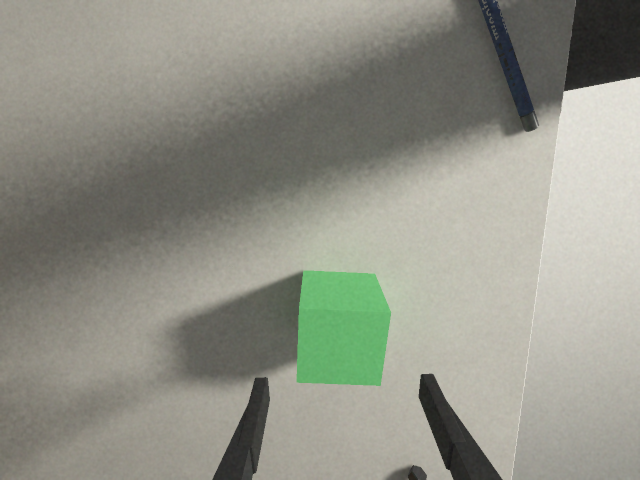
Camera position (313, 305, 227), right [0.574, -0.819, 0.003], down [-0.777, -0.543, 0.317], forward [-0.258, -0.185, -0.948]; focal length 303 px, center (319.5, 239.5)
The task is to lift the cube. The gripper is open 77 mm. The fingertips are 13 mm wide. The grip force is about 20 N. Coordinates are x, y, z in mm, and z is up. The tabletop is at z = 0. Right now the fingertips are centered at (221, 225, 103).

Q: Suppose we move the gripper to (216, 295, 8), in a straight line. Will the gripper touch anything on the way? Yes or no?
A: Yes

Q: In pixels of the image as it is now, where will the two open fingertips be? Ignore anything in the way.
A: (208, 255) and (308, 253)
